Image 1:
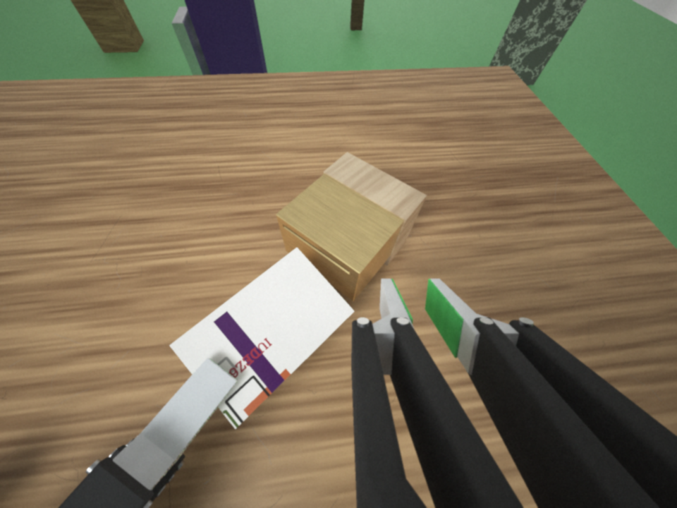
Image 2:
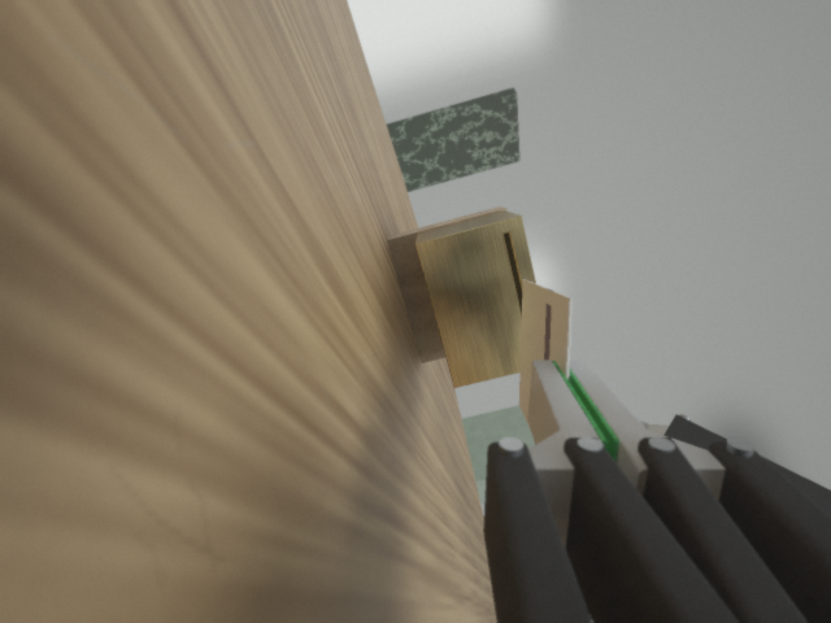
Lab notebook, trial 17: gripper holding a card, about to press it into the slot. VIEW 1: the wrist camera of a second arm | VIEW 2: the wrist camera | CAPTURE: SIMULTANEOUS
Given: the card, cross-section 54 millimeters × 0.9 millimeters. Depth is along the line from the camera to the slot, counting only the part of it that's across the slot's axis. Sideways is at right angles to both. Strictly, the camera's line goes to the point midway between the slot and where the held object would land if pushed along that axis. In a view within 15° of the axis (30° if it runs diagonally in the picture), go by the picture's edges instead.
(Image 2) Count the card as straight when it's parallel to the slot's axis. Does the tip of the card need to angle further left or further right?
Further left
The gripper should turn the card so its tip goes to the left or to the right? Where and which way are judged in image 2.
So the tip goes to the left.
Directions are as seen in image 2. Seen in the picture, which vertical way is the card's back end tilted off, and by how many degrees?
Up, 7°
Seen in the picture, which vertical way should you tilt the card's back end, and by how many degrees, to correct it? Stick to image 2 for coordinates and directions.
Down, 7°
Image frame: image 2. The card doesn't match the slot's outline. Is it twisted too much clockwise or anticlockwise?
clockwise
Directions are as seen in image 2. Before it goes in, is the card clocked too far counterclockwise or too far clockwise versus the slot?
clockwise
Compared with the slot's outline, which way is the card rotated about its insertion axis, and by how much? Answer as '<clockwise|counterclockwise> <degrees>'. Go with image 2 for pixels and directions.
clockwise 15
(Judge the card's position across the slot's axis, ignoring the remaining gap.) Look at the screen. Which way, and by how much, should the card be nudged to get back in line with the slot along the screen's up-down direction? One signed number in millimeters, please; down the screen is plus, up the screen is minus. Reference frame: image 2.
-18.4 mm
